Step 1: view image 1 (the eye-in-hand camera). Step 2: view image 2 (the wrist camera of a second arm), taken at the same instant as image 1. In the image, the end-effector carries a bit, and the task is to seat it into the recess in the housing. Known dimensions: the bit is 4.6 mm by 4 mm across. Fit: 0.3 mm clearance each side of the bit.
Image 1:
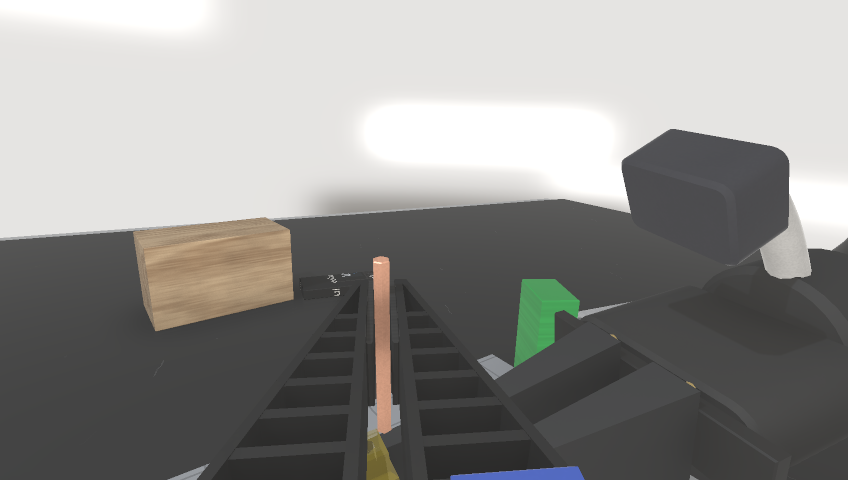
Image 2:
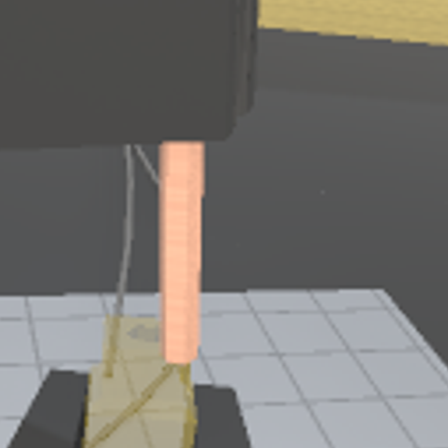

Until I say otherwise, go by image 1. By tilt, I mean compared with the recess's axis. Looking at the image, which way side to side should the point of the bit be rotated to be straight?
Right
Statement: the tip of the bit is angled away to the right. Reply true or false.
false
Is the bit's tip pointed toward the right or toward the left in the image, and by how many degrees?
Toward the left, 5.8°
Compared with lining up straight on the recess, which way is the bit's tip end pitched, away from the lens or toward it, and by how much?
Away from the lens, 4.8°
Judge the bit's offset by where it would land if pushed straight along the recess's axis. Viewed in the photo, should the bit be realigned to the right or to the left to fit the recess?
Left
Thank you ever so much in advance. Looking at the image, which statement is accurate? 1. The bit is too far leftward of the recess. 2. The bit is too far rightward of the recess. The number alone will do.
2
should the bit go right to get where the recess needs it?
no
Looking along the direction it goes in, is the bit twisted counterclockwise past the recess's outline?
No.
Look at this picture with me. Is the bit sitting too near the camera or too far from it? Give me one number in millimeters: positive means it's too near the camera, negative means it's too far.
-4.9 mm
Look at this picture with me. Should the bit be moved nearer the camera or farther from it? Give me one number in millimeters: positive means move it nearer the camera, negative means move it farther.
+4.9 mm
